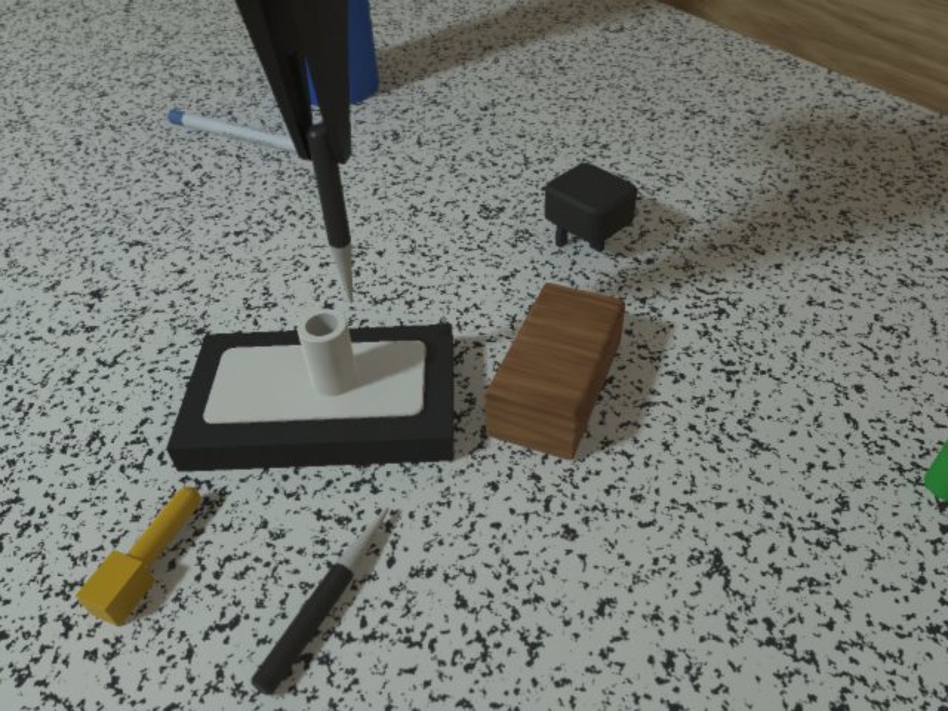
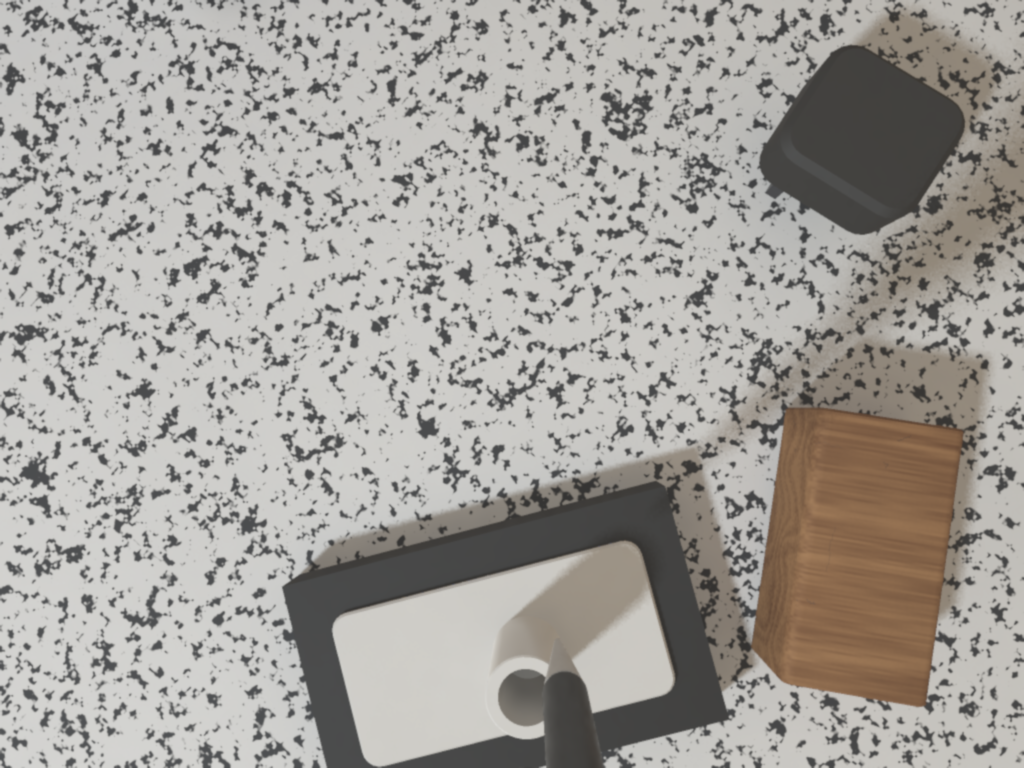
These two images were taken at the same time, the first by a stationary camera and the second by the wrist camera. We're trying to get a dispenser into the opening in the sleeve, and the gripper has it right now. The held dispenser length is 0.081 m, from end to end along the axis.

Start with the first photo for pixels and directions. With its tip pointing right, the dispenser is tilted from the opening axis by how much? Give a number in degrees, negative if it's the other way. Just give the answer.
-1

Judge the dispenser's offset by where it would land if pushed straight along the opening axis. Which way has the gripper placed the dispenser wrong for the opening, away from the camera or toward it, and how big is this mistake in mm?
Away from the camera, 9 mm.

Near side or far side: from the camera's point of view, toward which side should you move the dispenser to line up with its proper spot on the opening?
Near side

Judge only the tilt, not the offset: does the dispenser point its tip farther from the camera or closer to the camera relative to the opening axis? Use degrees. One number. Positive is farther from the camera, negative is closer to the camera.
0
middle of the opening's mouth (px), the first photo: (321, 324)
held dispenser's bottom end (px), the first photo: (350, 301)
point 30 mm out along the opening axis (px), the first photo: (308, 267)
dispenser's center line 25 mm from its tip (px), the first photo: (342, 254)
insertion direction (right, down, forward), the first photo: [0.04, 0.71, 0.70]
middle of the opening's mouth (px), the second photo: (526, 697)
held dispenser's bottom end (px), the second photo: (557, 641)
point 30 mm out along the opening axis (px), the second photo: (524, 757)
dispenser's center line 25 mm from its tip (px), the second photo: (563, 681)
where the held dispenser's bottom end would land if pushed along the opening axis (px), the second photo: (557, 639)
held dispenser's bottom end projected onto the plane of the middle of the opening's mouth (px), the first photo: (351, 304)
